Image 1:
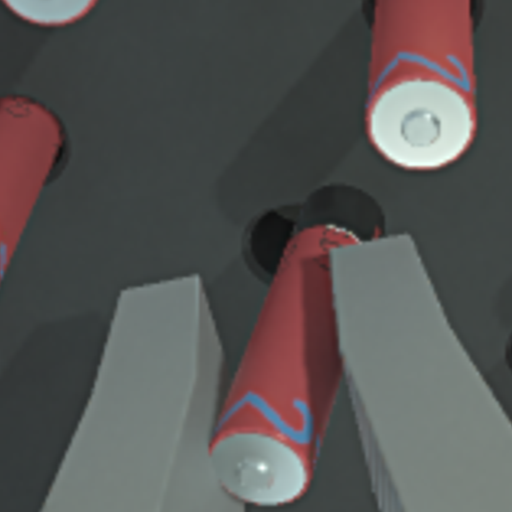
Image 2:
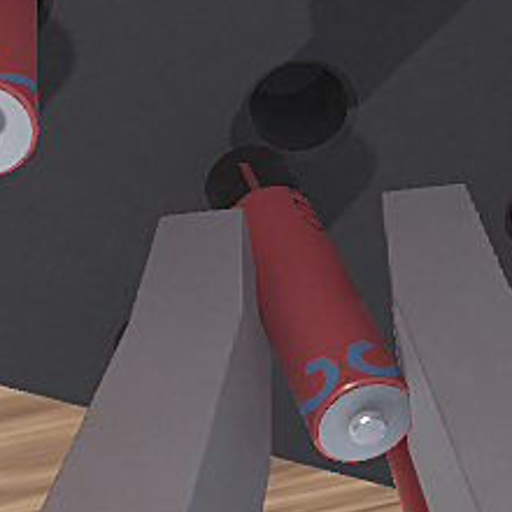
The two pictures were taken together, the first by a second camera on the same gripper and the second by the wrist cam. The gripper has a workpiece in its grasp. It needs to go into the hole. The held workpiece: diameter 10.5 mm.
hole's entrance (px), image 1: (295, 249)
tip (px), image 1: (343, 219)
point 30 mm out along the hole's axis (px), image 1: (272, 403)
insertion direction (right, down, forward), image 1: [0.06, -0.63, 0.77]
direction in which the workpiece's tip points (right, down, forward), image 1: [0.19, -0.63, 0.75]
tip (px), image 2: (247, 182)
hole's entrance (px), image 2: (299, 112)
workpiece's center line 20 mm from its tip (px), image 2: (295, 278)
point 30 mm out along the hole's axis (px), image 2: (344, 260)
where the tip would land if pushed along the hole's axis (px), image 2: (244, 165)
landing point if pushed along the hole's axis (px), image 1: (345, 202)

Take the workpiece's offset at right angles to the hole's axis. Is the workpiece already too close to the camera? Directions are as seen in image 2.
No

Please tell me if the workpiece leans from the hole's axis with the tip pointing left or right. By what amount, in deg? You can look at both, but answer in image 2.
8° left

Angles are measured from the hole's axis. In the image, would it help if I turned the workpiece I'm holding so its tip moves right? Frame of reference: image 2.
Yes

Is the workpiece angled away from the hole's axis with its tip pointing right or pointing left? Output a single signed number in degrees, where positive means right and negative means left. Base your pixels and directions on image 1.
+8
